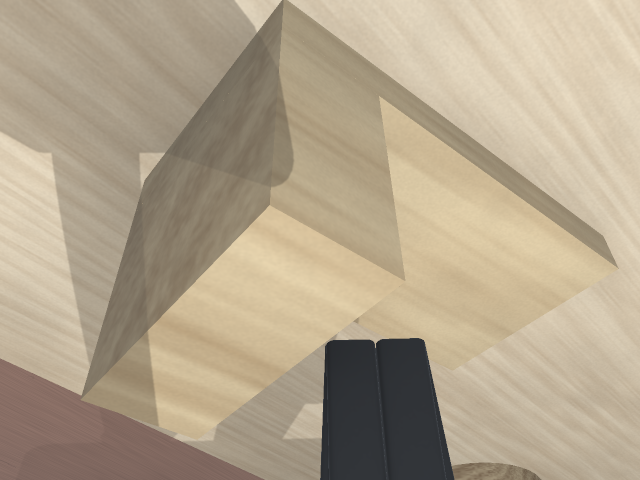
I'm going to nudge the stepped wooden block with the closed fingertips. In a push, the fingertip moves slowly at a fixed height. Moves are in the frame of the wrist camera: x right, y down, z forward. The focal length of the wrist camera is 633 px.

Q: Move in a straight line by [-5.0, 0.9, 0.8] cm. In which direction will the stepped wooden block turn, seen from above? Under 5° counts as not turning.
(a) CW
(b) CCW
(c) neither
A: a

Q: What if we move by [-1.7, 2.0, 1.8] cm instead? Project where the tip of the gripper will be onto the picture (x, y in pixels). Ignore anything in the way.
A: [291, 437]

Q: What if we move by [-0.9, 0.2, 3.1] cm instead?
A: [325, 350]

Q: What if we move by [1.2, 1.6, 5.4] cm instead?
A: [400, 382]

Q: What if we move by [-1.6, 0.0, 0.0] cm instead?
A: [291, 365]

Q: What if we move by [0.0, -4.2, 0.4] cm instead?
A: [372, 157]

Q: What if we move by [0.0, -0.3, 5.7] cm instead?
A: [356, 315]
